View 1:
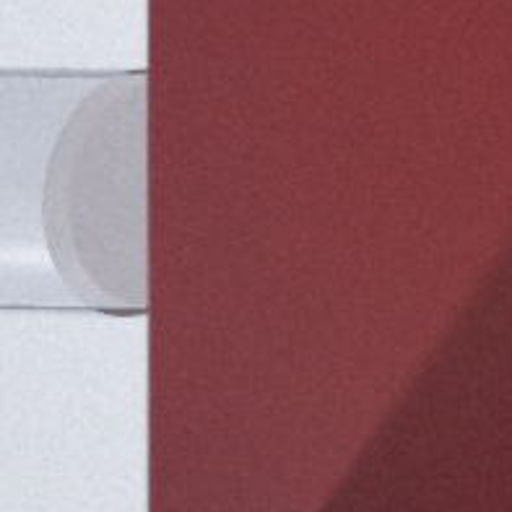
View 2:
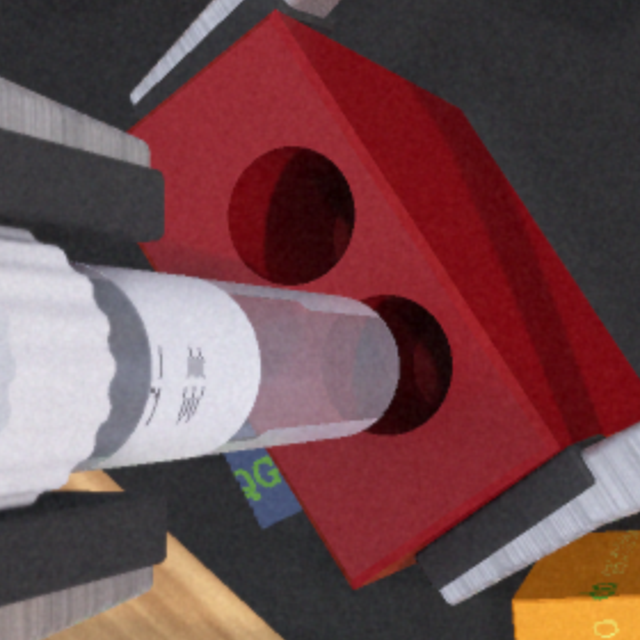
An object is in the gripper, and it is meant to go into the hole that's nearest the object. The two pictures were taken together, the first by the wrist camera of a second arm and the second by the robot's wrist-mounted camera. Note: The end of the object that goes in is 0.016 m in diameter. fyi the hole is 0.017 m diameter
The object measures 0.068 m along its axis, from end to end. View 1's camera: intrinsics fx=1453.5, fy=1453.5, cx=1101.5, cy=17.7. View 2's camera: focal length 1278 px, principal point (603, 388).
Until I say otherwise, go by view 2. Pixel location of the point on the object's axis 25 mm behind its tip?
(224, 367)
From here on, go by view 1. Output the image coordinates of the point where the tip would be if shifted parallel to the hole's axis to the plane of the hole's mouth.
(301, 194)
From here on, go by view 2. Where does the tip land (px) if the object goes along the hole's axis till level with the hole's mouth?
(372, 365)
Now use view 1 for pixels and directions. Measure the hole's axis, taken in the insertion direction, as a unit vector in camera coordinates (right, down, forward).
[0.99, 0.00, -0.12]
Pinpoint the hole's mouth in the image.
(285, 212)
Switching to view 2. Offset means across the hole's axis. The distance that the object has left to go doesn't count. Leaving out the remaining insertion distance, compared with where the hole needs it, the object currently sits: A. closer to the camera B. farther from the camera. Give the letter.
B
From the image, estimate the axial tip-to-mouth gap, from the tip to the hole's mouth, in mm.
10.0
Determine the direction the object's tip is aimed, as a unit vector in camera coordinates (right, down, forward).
[0.22, -0.02, 0.98]
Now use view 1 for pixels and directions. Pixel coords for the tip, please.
(157, 191)
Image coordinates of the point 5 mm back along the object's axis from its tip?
(86, 190)
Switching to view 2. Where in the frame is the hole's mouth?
(386, 365)
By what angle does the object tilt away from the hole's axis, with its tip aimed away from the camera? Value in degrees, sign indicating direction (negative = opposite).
1
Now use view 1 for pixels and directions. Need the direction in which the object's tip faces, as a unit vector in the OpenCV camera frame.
[0.99, 0.00, -0.10]
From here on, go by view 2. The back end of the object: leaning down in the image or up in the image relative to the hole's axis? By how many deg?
1° up
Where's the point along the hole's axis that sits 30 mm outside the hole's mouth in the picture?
(263, 368)
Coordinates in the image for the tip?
(336, 366)
